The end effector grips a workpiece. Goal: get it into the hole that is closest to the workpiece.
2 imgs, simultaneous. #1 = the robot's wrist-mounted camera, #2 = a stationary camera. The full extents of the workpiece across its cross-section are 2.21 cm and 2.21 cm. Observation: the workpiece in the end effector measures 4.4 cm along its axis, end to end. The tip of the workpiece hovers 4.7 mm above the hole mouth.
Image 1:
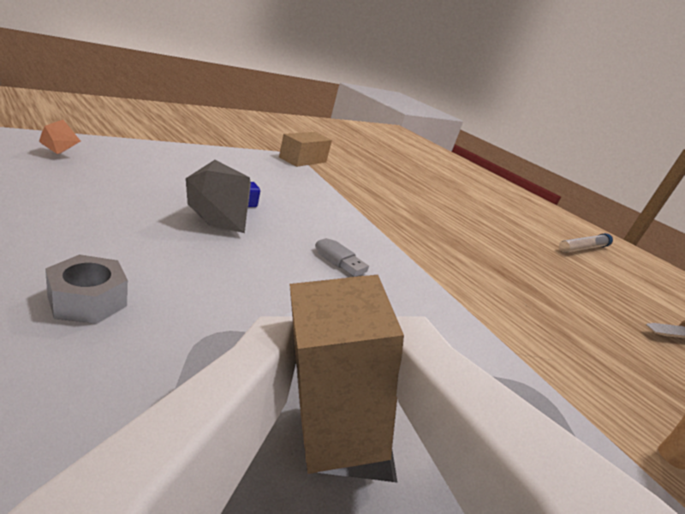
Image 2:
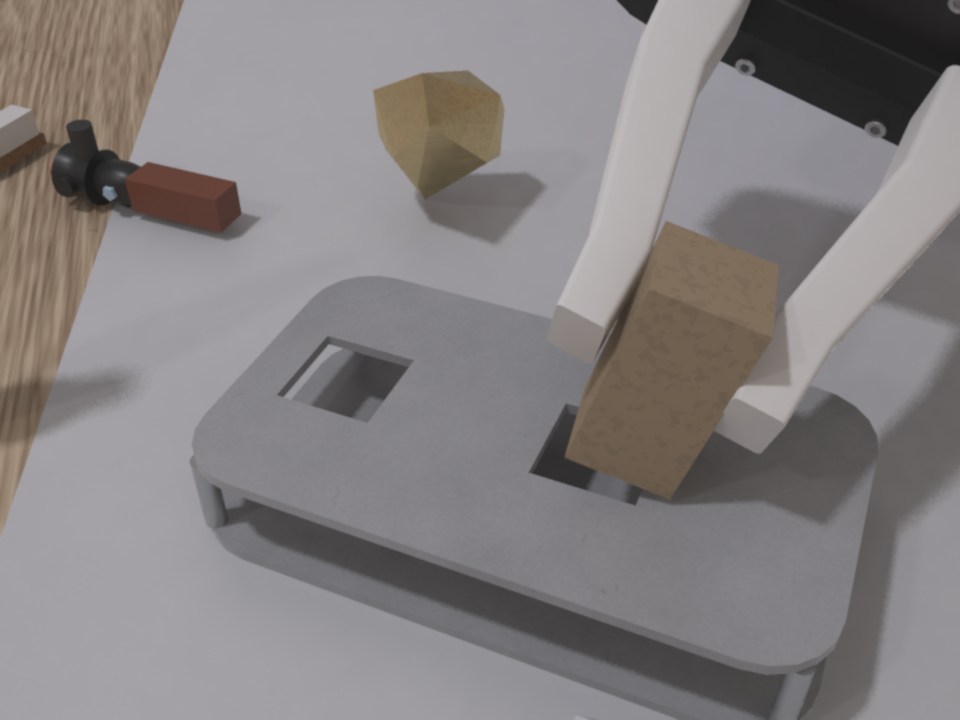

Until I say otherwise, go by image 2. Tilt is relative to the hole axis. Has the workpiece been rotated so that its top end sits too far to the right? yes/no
yes
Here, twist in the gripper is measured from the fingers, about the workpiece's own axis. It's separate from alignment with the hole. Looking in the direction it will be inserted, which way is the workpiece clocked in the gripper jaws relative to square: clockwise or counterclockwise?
Counterclockwise
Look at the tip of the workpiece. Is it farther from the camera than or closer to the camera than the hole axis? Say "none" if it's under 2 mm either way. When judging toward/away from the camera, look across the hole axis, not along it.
none
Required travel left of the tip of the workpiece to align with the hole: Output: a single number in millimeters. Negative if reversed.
5
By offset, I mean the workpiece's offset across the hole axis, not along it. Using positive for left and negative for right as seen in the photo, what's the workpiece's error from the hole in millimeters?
-5 mm
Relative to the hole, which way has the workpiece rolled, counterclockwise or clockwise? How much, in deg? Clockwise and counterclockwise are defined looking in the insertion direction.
counterclockwise, 8 degrees
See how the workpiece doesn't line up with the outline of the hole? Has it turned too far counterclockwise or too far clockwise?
counterclockwise
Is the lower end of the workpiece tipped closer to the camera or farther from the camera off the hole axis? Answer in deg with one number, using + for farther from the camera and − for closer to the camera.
1
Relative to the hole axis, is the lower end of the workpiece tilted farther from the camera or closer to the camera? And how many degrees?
farther, 1 degree
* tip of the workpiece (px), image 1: (342, 429)
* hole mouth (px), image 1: (355, 440)
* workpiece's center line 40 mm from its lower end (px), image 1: (342, 322)
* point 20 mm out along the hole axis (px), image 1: (376, 393)
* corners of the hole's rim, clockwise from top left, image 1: (317, 403), (386, 414), (397, 482), (316, 472)
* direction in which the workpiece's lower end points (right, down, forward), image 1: [0.00, 0.84, 0.55]
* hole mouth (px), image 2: (598, 451)
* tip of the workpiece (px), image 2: (625, 440)
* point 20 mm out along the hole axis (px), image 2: (606, 379)
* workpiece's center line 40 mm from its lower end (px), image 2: (706, 295)
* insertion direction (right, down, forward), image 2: [0.00, 0.76, 0.65]
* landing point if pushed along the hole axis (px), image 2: (623, 456)
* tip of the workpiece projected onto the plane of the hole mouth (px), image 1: (338, 440)
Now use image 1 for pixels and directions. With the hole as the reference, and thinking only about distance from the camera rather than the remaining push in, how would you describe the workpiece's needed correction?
Further from the camera
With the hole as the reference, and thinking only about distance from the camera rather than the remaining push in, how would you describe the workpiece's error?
Closer to the camera than the target
